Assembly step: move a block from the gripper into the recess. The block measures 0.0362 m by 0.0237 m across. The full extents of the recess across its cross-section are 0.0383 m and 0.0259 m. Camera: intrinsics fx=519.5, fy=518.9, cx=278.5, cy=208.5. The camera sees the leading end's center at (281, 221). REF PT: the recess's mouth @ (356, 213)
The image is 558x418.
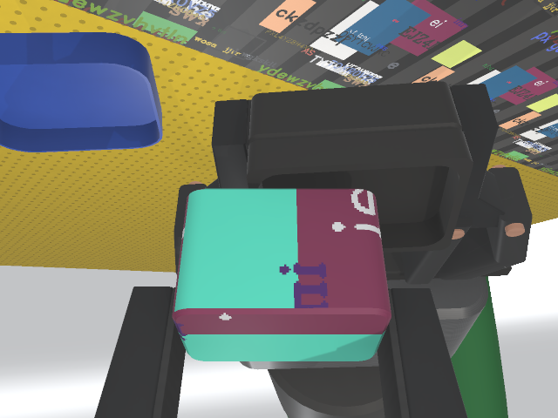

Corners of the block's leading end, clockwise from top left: (189, 188), (373, 188), (359, 249), (203, 249)
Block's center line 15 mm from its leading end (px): (281, 287)
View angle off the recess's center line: 51.8 deg
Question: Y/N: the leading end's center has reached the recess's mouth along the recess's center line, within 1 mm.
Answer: Yes
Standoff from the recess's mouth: 1 mm
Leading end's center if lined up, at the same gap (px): (356, 217)
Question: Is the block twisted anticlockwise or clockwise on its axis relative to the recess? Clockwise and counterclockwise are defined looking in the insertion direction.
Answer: Clockwise
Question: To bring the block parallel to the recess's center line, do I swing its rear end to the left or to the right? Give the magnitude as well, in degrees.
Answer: Left, 0.1 deg
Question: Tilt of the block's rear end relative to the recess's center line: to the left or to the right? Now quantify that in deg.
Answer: Right, 0.1 deg
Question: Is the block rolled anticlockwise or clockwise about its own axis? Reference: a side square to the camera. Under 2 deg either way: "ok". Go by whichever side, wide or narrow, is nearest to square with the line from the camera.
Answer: ok
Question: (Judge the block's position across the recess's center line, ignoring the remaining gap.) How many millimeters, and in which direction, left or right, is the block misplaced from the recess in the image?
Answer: 15 mm, left
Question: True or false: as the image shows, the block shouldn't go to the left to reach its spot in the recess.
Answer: True
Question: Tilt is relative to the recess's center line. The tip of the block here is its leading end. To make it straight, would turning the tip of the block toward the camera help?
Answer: No
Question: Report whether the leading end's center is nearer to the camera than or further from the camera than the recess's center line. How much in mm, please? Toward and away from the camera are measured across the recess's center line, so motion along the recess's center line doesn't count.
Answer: 0 mm
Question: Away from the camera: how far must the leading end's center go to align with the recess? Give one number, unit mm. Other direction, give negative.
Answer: 0
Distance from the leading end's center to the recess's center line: 15 mm
